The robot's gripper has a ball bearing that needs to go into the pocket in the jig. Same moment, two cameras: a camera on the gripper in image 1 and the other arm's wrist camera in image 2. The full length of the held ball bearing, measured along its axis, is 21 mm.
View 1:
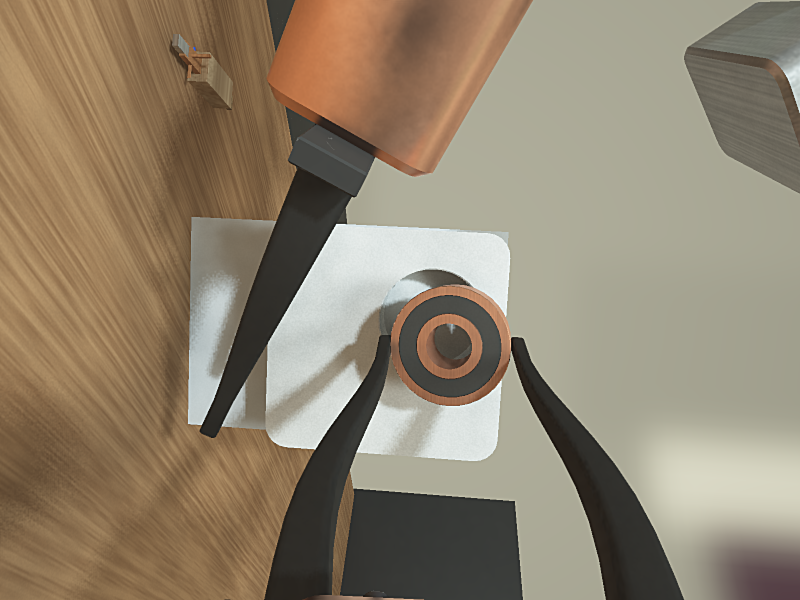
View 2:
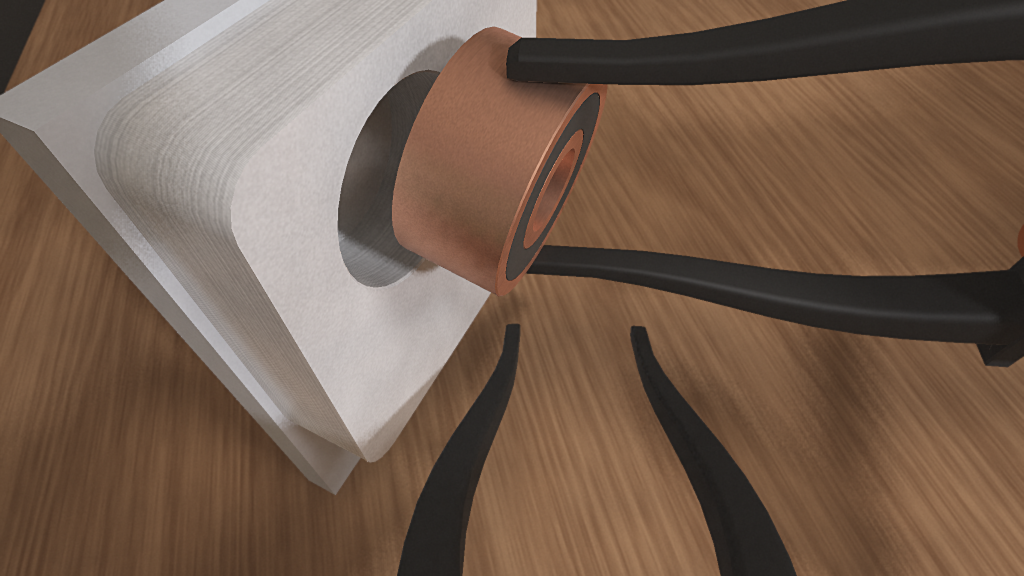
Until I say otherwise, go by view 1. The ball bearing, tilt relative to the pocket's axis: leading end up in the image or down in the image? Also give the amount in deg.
1.2 deg down

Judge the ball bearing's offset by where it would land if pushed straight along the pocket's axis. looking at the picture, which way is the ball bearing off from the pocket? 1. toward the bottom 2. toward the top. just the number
1

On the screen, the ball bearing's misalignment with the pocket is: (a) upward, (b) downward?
(b) downward

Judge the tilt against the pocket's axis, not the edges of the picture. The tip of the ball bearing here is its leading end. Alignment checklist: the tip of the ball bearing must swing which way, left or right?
left

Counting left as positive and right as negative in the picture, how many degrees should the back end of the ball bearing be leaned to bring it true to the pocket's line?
-9.2°
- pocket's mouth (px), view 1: (431, 321)
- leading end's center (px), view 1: (454, 338)
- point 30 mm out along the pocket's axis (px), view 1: (432, 331)
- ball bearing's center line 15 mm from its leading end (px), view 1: (450, 344)
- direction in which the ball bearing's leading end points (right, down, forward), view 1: [0.22, -0.06, 0.97]
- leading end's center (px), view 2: (458, 145)
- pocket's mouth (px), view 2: (411, 185)
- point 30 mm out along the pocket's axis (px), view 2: (540, 231)
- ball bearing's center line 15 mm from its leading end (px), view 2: (524, 176)
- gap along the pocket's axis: 9.2 mm
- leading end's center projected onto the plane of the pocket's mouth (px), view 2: (418, 132)
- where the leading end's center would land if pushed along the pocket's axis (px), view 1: (453, 335)
